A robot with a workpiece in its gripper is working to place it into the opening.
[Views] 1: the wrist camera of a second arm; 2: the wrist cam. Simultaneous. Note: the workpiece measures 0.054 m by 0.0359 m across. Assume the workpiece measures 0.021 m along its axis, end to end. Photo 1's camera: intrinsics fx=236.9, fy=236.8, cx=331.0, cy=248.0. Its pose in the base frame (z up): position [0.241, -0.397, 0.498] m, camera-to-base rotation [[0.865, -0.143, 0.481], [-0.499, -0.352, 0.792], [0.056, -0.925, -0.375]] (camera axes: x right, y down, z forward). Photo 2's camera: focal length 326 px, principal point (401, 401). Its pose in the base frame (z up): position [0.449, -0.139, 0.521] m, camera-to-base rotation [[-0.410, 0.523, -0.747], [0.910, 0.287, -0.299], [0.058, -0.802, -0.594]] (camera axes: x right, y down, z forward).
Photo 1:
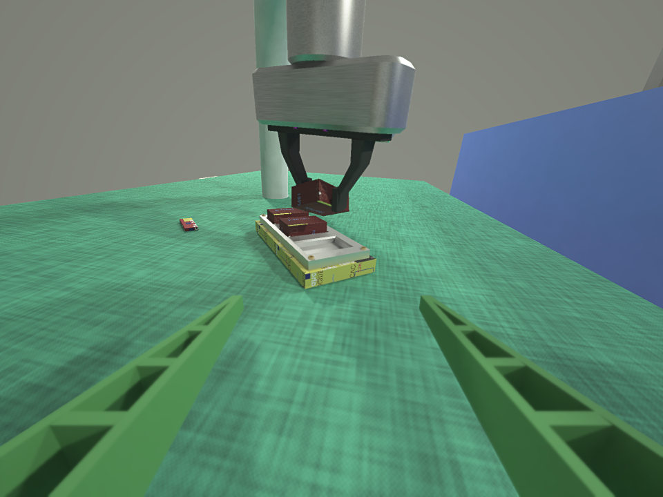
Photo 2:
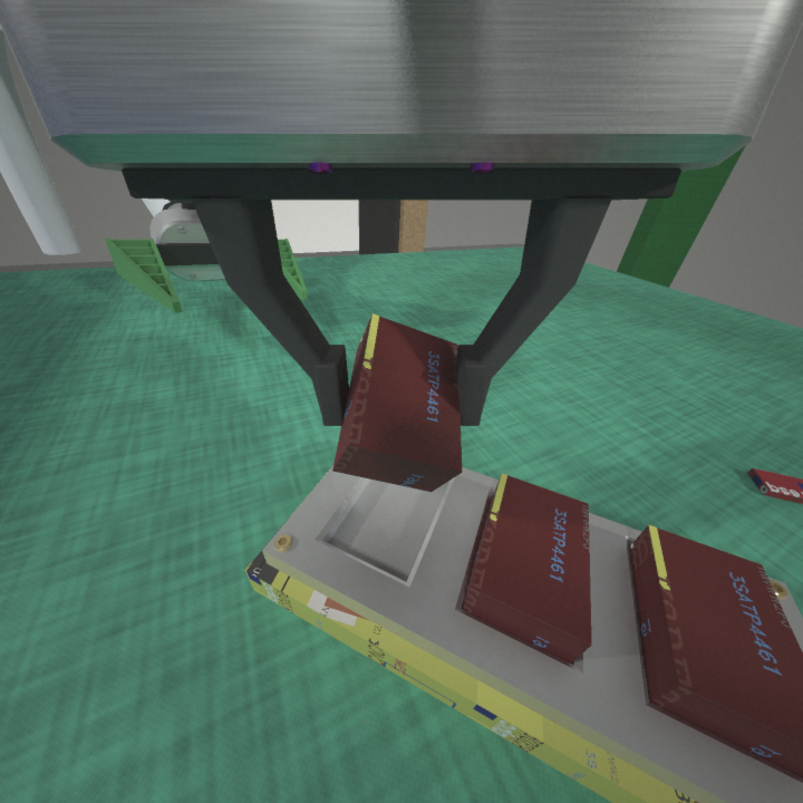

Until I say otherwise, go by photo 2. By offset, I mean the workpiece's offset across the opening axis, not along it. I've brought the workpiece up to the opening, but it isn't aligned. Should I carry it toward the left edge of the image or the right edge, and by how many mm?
The right edge, 3.2 mm
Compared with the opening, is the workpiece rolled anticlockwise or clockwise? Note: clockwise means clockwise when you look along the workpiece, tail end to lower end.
Anticlockwise
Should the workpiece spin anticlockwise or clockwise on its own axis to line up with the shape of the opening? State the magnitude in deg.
24 degrees clockwise
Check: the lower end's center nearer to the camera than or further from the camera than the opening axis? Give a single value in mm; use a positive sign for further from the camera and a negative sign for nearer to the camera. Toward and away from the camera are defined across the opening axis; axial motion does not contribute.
8.9
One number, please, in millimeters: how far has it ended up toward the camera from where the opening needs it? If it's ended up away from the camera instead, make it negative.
-8.9 mm
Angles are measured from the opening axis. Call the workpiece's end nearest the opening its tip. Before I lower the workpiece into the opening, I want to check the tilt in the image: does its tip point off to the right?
No
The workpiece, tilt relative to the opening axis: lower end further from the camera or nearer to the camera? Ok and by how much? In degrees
20 degrees further
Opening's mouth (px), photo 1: (322, 244)
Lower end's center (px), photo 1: (321, 209)
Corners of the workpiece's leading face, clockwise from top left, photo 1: (291, 207), (319, 200), (349, 211), (323, 216)
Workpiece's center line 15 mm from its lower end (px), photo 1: (321, 195)
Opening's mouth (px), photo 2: (393, 503)
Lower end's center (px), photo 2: (390, 415)
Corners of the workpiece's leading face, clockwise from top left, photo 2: (356, 349), (433, 374), (431, 492), (332, 471)
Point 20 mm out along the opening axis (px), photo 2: (395, 472)
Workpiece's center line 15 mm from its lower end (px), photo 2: (405, 395)
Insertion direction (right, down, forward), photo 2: [-0.06, 0.80, 0.59]
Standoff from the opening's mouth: 42.7 mm
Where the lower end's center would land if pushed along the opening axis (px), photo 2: (387, 486)
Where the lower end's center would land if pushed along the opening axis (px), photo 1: (320, 246)
